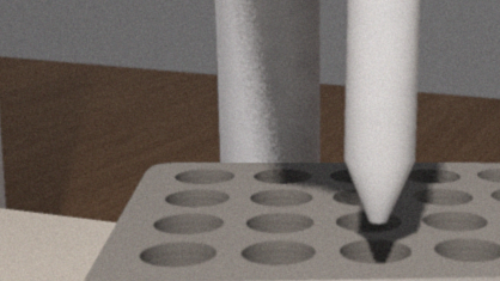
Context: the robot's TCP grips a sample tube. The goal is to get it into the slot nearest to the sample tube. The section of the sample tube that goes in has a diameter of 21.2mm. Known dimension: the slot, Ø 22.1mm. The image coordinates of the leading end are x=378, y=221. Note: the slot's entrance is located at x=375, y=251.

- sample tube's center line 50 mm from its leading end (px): x=382, y=56
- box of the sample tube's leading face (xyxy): [369, 219, 386, 223]
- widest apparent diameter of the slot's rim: 72 px
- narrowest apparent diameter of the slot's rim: 24 px
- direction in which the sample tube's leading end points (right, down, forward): [-0.04, 0.99, 0.16]
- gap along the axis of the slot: 9.3 mm
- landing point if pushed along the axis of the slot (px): x=377, y=250
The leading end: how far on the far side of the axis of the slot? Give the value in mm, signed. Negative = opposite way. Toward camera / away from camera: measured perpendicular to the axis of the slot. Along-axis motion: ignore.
+0.8
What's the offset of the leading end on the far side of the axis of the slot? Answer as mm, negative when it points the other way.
+0.8
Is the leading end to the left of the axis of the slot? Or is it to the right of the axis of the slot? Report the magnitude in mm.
right, 0.5 mm
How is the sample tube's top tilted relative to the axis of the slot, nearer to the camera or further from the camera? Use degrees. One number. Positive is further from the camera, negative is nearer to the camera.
+4
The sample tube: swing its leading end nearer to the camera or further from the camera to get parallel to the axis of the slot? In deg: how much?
further, 4°
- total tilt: 4°
